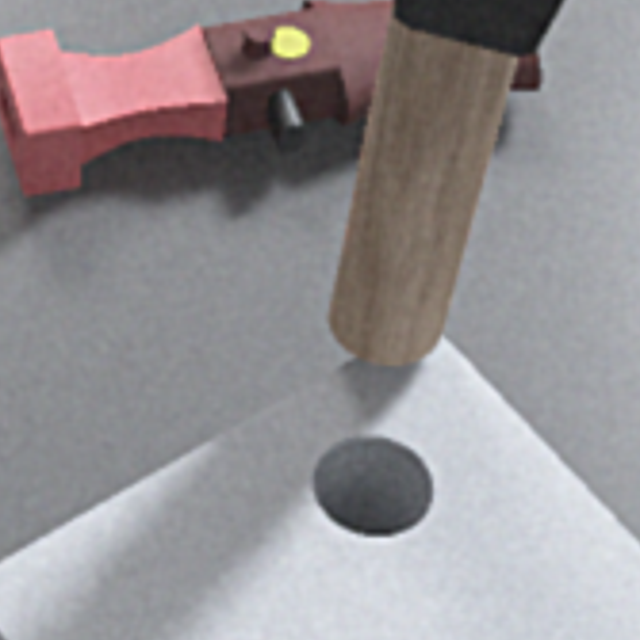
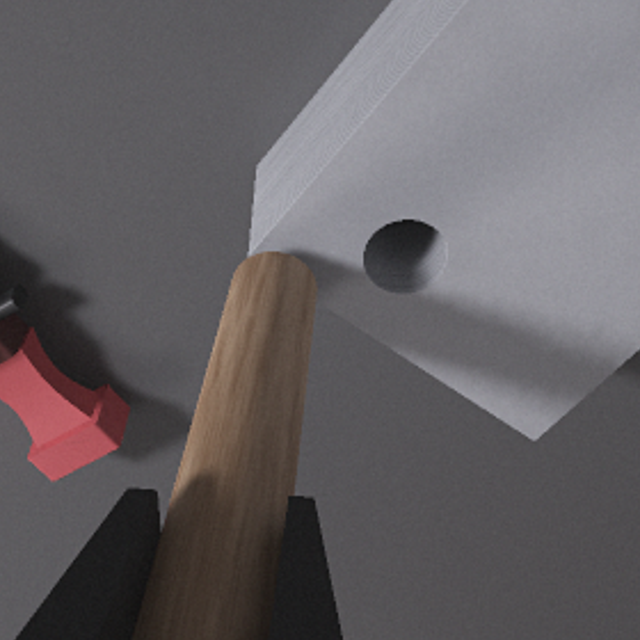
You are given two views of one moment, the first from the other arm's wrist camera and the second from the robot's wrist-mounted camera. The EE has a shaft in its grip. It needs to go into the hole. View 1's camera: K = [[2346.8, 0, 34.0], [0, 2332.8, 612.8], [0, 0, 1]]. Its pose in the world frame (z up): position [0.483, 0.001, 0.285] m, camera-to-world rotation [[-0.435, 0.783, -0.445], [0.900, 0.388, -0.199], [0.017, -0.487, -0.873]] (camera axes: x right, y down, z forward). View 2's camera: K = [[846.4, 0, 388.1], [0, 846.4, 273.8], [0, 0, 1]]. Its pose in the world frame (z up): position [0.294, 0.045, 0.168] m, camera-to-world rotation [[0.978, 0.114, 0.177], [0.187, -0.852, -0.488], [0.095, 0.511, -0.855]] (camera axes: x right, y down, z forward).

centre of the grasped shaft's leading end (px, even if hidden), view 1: (383, 331)
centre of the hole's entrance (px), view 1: (373, 485)
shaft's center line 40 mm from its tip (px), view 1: (437, 103)
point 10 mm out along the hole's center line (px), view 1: (385, 441)
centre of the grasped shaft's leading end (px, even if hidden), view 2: (275, 282)
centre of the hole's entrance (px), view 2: (405, 257)
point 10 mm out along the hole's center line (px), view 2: (412, 287)
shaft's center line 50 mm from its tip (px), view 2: (234, 492)
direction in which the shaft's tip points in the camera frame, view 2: [-0.01, -0.52, 0.86]
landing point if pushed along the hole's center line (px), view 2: (275, 279)
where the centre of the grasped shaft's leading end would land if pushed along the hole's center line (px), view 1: (382, 335)
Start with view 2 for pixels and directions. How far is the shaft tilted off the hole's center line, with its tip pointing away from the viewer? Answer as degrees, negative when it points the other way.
0
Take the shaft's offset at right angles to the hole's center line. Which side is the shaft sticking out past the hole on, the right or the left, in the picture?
left
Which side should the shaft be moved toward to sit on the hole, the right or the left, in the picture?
right
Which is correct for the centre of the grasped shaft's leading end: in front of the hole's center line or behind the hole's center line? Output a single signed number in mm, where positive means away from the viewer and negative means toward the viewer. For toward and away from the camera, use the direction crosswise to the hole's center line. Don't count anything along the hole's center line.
2.1
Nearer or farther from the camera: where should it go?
nearer
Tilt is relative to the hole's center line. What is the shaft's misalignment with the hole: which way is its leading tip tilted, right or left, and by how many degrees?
Right, 5 degrees
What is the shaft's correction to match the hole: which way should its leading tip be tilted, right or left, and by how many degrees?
Left, 5 degrees
